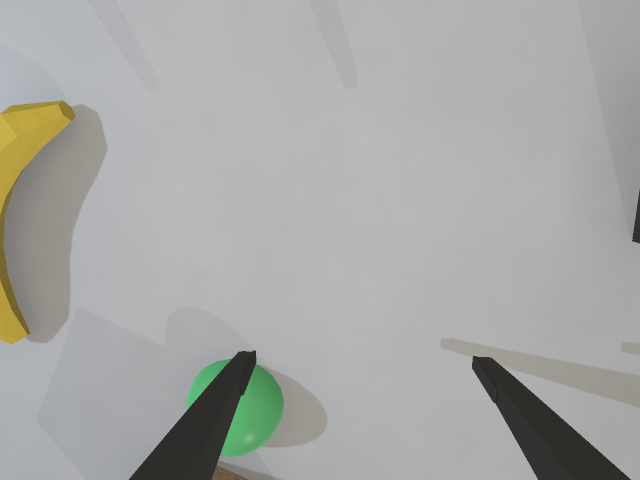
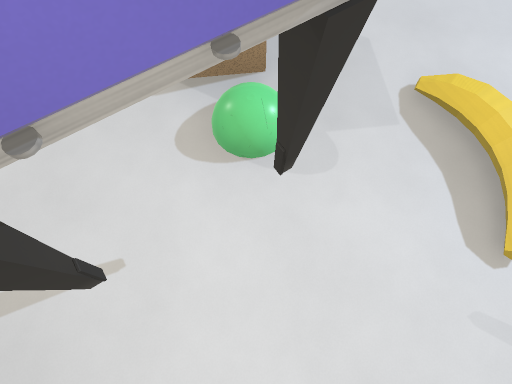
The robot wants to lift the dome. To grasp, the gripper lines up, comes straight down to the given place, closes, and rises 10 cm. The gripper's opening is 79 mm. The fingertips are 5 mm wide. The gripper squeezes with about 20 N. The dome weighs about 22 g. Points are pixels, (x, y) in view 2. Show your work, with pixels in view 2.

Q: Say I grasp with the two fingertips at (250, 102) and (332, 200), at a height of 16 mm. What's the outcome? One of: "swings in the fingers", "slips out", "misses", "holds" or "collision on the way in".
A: Way in: a finger hits the dome at (246, 93).
Answer: collision on the way in
